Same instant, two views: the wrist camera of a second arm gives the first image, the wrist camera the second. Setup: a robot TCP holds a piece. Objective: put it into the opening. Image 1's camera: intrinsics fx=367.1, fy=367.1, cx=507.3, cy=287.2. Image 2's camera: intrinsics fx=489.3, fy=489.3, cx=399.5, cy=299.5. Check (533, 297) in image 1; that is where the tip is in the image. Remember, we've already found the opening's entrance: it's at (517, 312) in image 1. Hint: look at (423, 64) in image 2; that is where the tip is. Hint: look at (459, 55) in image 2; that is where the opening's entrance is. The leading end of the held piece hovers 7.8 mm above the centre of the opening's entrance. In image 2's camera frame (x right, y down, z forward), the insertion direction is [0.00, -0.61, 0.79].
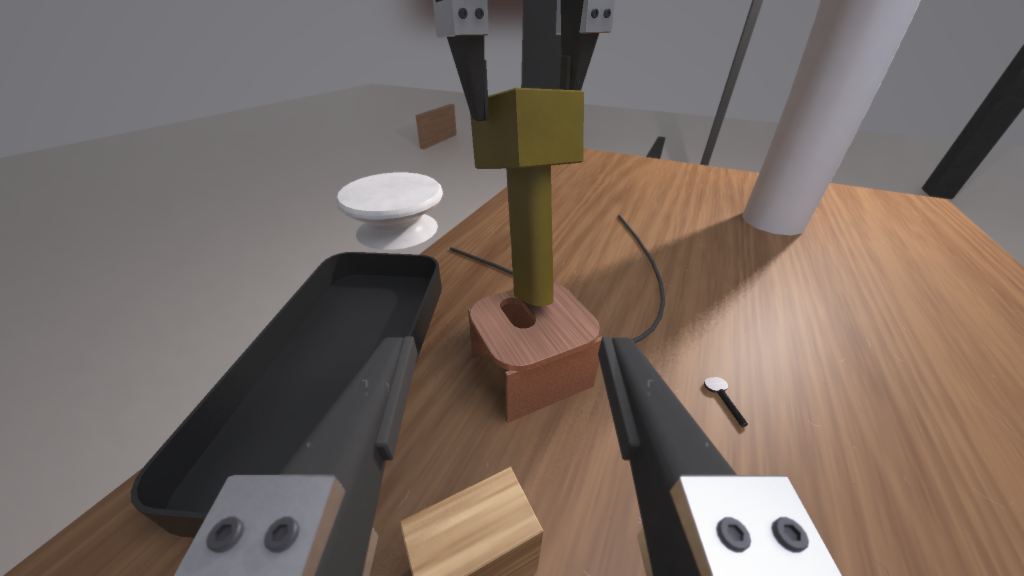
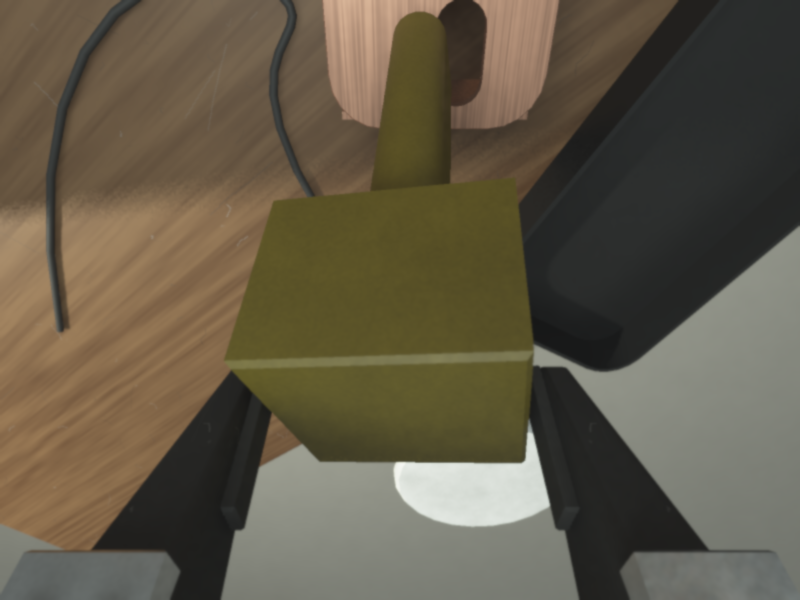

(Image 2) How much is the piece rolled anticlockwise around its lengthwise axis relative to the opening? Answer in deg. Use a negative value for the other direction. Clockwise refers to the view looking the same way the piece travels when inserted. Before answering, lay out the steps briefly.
Across its tip, its midline runs from (398, 68) to (448, 60)
Matched to the opening, that would run from (397, 63) to (448, 65)
So it's rolled about 10° anticlockwise
Answer: +10
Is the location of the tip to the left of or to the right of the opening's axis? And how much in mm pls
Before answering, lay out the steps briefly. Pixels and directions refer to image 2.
Tip at (423, 64), opening at (459, 55)
Gap along the axis ≈ 7.8 mm
Pushed straight in, it lands at (422, 59)
Its miss has a component of 36.7 px to the left
Scale that way ≈ 2.84 px/mm
Offset = 36.7 / 2.84 = 12.9 mm
Answer: left, 12.9 mm
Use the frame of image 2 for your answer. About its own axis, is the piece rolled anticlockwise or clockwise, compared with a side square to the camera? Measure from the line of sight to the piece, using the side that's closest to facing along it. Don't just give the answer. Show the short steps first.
Across its tip, its midline runs from (398, 68) to (448, 60)
Square to the camera, that would run from (397, 62) to (448, 66)
So it's rolled about 12° anticlockwise
Answer: anticlockwise
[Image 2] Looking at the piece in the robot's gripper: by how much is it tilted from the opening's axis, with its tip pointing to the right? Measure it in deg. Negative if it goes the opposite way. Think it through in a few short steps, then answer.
Tip at (423, 64)
50 mm back along its center line: (416, 159)
If it were straight, that would be at (430, 108)
The difference has a component of 12.0 px to the left
At about 3.71 px/mm, that's 12.0 / 3.71 = 3.2 mm
Its tail end leans asin(3.2 / 50) = 4° that way, so its tip points to the right
Answer: +4
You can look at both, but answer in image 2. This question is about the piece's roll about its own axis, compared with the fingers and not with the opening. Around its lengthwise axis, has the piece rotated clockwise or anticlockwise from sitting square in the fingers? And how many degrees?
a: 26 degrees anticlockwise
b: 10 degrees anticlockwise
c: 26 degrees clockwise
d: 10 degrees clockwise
b
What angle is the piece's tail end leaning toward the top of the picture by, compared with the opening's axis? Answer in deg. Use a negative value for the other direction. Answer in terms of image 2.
-17
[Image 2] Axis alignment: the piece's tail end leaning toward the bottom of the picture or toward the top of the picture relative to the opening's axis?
down
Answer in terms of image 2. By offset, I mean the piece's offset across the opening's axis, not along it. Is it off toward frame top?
No
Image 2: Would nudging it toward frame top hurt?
No
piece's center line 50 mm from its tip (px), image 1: (530, 227)
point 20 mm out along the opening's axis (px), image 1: (518, 289)
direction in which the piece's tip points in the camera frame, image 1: [0.06, 0.94, 0.34]
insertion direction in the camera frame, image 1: [0.00, 0.80, 0.60]
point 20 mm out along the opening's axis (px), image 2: (465, 68)
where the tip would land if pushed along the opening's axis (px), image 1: (532, 306)
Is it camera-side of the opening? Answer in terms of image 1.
No.
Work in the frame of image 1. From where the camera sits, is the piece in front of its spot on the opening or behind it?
behind
